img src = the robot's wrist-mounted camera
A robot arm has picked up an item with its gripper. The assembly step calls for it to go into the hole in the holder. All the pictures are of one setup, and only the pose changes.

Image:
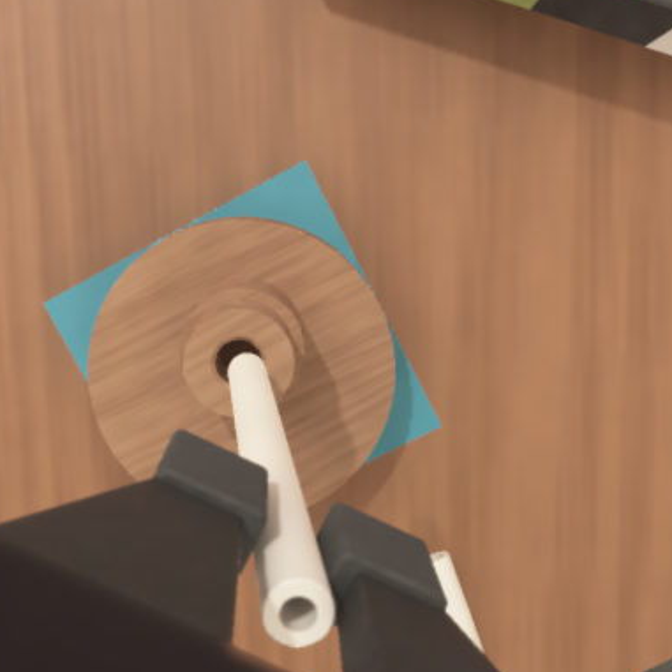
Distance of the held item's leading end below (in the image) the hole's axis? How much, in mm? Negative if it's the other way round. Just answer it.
0.3

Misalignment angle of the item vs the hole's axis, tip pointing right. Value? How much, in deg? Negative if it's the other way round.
-4

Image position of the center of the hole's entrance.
(238, 363)

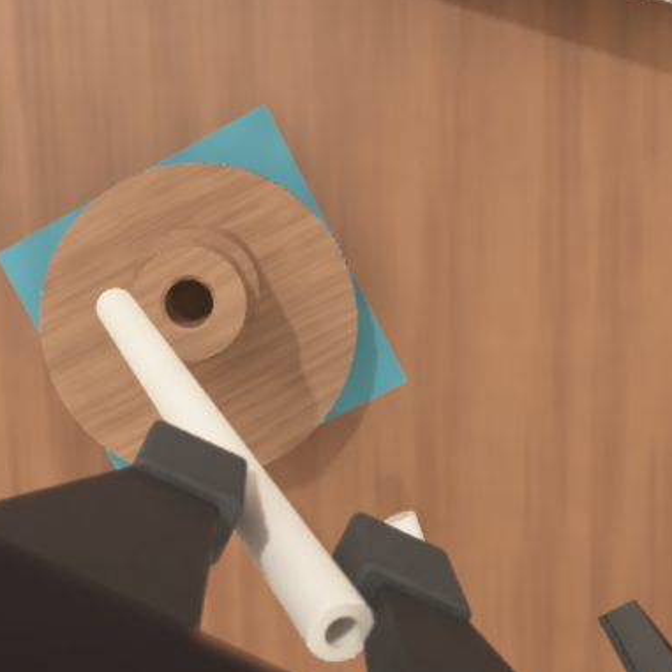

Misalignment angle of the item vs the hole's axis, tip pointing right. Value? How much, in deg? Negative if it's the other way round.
-20

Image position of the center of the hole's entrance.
(188, 304)
